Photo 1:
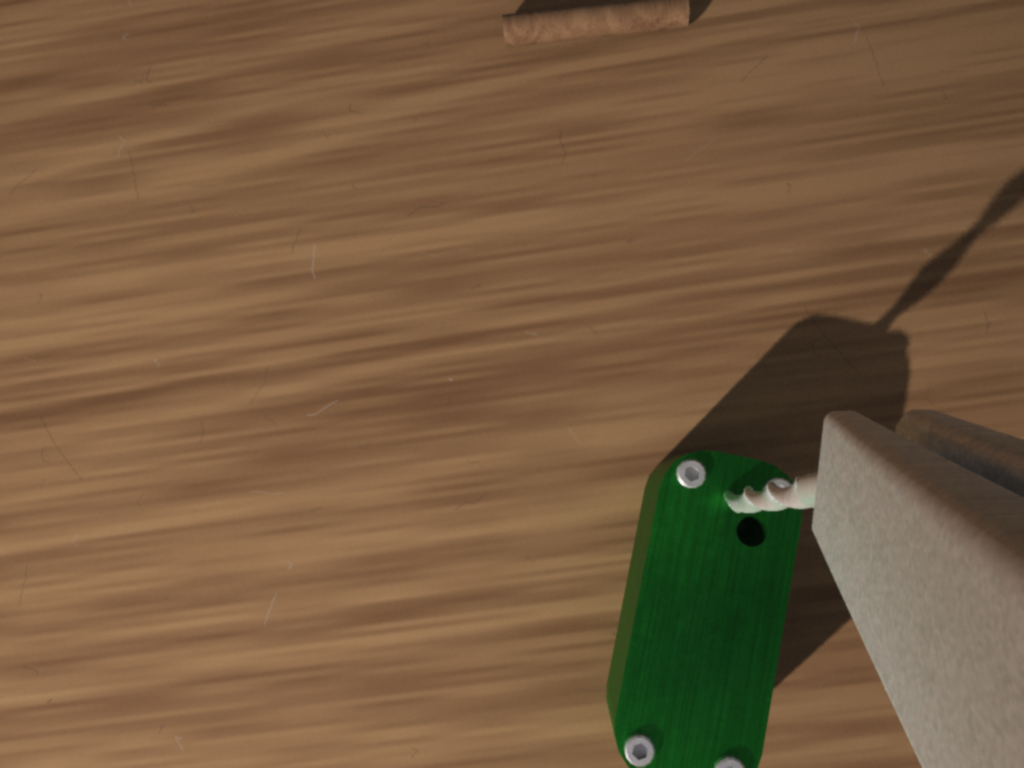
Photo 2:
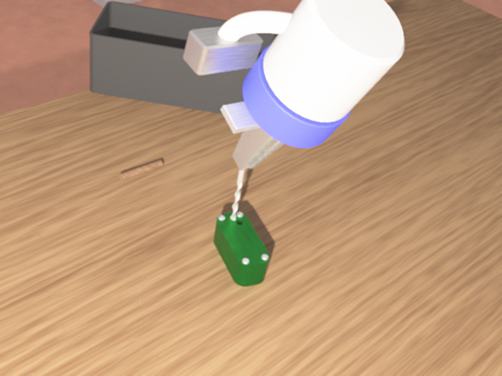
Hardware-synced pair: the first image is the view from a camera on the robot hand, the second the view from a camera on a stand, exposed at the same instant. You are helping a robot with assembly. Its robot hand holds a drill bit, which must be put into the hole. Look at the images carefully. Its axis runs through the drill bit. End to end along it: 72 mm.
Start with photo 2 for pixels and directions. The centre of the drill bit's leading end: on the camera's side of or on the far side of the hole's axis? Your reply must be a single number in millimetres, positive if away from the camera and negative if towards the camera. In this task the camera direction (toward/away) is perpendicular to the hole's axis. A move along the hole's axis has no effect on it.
2.0
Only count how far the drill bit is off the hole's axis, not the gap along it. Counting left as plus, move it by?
-6.4 mm
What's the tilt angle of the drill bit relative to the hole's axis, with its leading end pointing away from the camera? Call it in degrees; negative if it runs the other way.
-5
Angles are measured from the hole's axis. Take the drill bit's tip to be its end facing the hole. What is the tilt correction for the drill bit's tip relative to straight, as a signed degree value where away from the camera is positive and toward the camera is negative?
+5°
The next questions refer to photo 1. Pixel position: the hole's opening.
(751, 531)
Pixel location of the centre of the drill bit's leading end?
(733, 501)
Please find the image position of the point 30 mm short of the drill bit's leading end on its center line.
(788, 494)
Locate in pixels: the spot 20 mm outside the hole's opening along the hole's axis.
(781, 539)
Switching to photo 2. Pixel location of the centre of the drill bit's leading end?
(232, 219)
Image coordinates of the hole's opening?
(239, 222)
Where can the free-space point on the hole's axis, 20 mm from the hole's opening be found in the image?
(243, 205)
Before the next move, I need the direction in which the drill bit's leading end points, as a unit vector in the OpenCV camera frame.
[-0.16, 0.82, 0.54]
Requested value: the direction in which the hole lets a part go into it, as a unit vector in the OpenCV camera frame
[-0.15, 0.77, 0.62]
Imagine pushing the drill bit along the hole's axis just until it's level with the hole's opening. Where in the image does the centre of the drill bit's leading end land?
(232, 219)
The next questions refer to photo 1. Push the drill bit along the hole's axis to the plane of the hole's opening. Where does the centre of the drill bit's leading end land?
(732, 501)
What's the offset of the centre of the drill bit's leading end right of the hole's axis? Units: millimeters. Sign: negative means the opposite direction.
-3.4
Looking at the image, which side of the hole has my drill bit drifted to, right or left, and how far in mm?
Left, 3.4 mm
